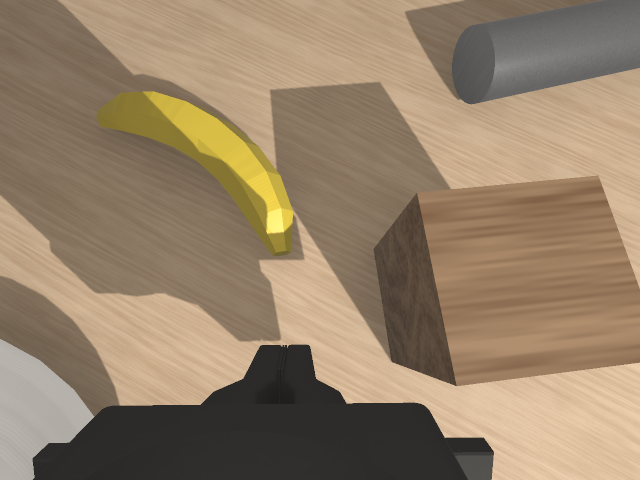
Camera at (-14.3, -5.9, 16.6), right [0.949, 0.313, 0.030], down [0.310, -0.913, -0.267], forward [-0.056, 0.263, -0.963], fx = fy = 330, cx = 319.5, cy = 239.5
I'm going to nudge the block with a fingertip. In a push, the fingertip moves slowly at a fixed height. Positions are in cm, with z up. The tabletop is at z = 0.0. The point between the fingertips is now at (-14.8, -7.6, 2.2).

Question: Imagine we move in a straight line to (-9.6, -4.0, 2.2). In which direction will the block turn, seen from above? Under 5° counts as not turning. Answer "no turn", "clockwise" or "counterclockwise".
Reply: counterclockwise

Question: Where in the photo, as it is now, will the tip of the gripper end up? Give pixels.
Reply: (427, 324)

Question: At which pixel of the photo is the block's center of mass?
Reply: (474, 287)
